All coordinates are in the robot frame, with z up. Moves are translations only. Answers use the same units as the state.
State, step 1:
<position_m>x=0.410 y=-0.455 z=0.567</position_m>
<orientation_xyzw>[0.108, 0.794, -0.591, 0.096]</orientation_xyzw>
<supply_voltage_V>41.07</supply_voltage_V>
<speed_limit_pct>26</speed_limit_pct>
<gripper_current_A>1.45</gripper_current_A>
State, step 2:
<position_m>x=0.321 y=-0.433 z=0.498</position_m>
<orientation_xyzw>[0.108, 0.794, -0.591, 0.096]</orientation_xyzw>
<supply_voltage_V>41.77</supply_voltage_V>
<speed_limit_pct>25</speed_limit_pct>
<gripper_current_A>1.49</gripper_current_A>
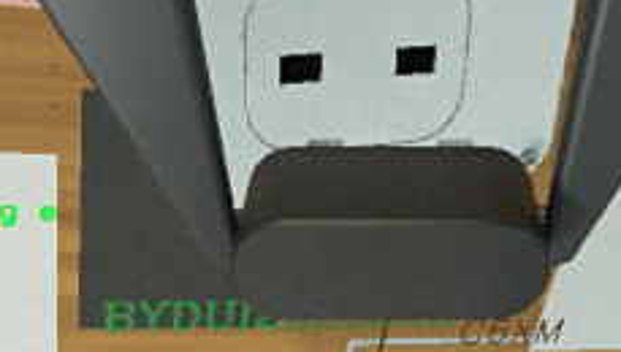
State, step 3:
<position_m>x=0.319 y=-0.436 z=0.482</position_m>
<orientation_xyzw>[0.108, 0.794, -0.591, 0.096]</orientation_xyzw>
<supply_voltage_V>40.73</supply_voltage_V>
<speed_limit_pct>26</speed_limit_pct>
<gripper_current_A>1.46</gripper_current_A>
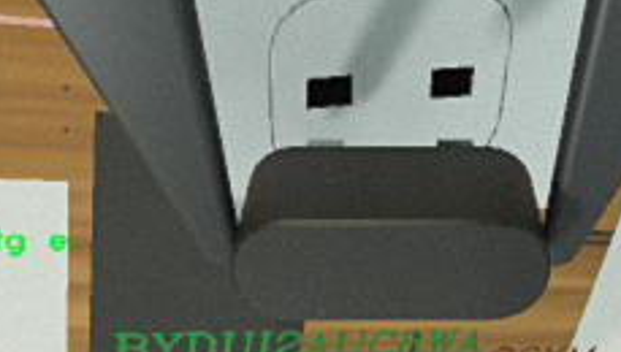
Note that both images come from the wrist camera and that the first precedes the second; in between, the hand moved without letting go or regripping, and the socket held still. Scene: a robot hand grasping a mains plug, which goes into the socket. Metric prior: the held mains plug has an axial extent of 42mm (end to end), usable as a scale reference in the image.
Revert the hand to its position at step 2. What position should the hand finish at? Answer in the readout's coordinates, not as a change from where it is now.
x=0.321 y=-0.433 z=0.498
